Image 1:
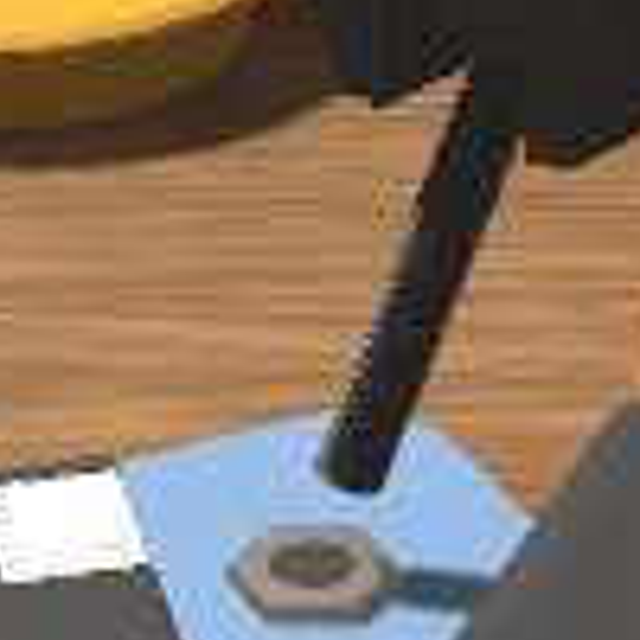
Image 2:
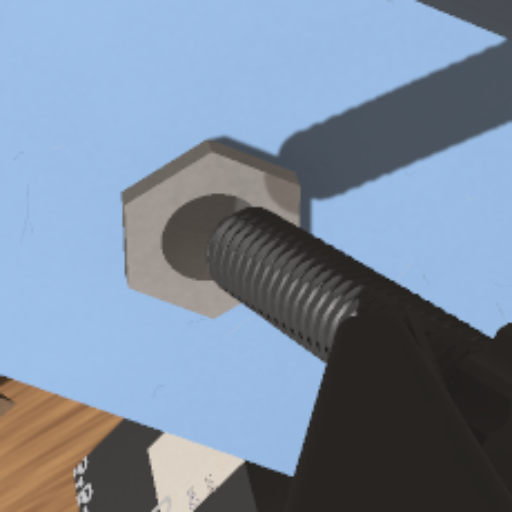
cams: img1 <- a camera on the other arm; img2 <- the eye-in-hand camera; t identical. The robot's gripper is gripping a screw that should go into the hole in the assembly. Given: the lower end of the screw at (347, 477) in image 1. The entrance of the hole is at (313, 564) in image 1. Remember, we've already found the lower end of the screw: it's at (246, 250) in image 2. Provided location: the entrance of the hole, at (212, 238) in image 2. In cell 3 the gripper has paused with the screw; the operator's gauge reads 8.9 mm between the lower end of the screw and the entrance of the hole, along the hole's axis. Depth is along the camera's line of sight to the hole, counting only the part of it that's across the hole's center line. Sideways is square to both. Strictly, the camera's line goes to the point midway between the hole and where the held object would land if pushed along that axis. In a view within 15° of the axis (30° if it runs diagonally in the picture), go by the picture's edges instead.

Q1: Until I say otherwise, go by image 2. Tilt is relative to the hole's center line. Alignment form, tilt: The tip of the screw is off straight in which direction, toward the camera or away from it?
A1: The tip is off straight by 12° away from the camera.

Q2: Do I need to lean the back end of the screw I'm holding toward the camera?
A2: No.

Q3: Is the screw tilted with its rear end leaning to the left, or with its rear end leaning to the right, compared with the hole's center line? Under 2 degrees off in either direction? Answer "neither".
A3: right

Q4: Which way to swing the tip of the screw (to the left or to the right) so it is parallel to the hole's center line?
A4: right

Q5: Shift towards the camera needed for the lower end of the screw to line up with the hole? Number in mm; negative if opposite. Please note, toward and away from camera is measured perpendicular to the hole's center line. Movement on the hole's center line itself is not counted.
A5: -4
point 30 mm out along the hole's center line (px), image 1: (307, 307)
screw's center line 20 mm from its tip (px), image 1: (414, 308)
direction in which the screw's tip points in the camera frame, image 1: [-0.33, 0.83, 0.45]
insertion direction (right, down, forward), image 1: [0.02, 0.83, 0.55]
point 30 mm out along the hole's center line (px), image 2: (268, 439)
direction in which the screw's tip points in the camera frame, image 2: [-0.18, -0.35, 0.92]
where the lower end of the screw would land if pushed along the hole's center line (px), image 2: (230, 197)
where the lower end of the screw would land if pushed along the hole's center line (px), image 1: (348, 551)
